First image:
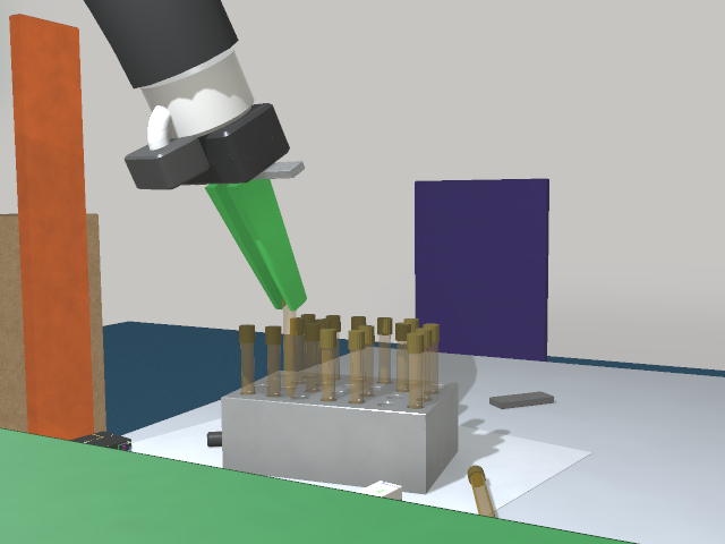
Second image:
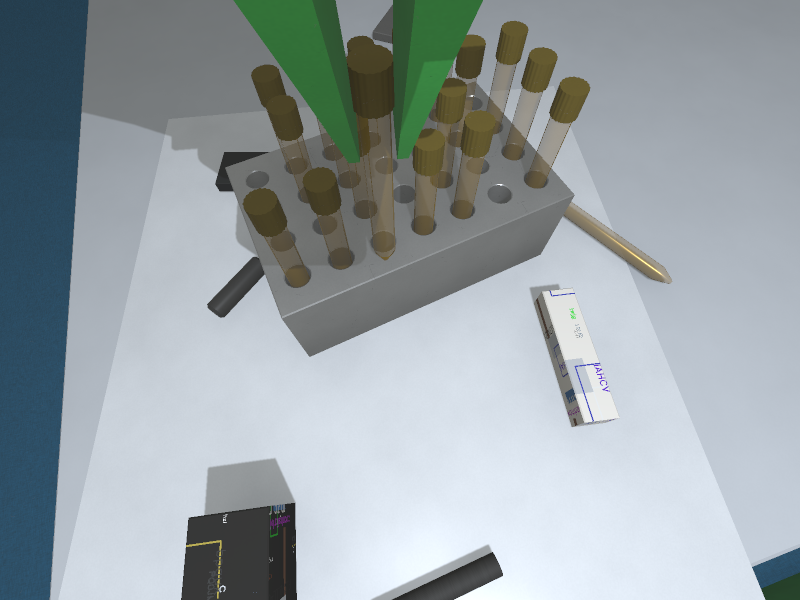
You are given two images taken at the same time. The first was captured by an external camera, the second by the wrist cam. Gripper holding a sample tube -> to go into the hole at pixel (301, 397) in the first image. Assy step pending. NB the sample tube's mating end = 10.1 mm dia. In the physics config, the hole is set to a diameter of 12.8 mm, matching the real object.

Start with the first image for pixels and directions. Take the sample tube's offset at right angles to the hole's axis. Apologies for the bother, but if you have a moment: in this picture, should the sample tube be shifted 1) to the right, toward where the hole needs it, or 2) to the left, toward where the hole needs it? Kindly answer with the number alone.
1
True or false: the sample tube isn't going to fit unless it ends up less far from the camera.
False
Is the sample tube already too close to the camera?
Yes
